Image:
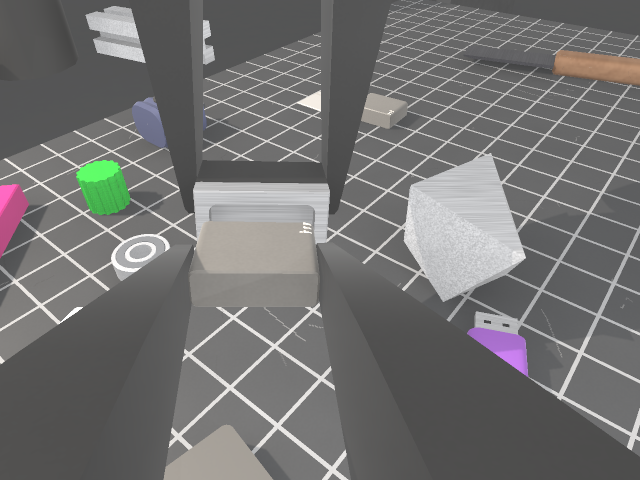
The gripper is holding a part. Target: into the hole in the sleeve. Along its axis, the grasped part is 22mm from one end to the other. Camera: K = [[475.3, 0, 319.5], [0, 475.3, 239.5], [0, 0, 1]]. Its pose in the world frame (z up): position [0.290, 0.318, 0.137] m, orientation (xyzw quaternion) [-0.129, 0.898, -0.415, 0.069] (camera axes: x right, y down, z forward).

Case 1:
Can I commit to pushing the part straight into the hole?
Not yet. Shift the part 1.1 mm right and 2.0 mm to the far side. Then push it straight in.
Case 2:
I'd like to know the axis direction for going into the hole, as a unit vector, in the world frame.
[0.38, -0.91, -0.18]
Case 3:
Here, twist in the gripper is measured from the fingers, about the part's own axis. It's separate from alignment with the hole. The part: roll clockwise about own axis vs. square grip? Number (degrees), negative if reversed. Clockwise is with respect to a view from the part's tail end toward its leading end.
0
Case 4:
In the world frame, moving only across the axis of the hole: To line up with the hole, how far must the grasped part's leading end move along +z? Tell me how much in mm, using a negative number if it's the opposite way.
-2.1
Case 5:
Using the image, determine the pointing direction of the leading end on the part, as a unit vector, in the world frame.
[0.36, -0.92, -0.16]
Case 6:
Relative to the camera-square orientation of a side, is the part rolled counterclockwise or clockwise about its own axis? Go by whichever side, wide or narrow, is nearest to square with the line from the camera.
Counterclockwise
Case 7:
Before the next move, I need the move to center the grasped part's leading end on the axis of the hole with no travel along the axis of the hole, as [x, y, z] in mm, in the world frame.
[-0.9, 0.0, -2.1]
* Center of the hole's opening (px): (262, 222)
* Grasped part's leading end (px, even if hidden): (258, 237)
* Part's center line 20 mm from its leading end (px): (255, 284)
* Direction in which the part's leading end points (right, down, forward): [-0.07, -0.51, 0.86]
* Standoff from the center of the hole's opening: 12.4 mm
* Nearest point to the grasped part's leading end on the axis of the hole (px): (262, 244)
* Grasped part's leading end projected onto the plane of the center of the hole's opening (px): (259, 215)
